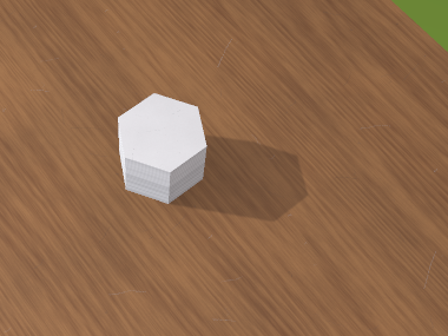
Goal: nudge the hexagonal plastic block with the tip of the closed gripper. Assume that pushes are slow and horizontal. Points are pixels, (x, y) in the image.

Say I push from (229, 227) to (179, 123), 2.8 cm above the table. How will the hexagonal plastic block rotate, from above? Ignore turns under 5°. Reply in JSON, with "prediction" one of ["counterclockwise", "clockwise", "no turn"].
{"prediction": "counterclockwise"}

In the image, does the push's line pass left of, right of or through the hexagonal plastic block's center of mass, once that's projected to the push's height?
Right of it
